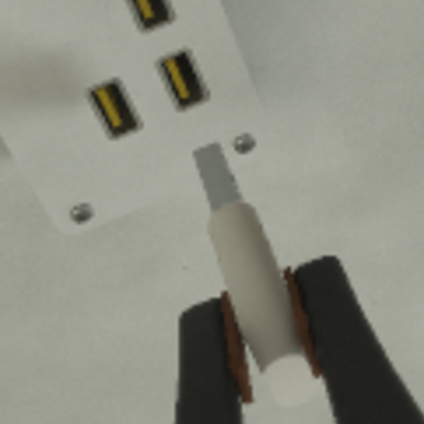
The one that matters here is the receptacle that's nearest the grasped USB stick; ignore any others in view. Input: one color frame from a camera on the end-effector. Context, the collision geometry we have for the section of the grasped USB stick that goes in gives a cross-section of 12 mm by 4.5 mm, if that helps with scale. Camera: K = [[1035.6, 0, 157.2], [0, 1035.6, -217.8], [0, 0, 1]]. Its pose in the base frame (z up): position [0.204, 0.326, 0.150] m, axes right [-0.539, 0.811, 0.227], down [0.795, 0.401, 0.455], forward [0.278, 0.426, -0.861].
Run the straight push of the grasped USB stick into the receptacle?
Yes. It's lined up and straight, so guide it straight in.
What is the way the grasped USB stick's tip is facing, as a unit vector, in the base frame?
[0.00, 0.00, -1.00]
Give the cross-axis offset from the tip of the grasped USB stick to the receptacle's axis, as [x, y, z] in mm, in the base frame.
[0.1, -0.1, 0.0]
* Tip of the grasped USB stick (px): (215, 168)
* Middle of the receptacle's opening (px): (183, 80)
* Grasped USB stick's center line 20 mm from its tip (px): (254, 279)
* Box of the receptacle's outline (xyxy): [159, 51, 205, 108]
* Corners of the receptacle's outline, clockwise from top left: (159, 62), (185, 51), (205, 97), (180, 108)
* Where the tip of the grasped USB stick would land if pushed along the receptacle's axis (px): (183, 80)
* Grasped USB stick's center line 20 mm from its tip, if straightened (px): (254, 278)
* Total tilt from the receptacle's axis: 0°
